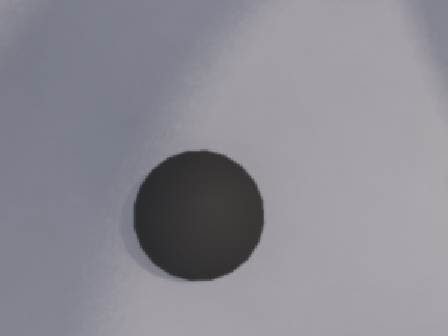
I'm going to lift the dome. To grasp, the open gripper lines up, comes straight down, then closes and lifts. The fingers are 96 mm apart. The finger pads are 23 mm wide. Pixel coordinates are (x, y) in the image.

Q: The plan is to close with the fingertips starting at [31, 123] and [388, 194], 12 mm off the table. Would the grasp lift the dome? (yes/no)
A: no
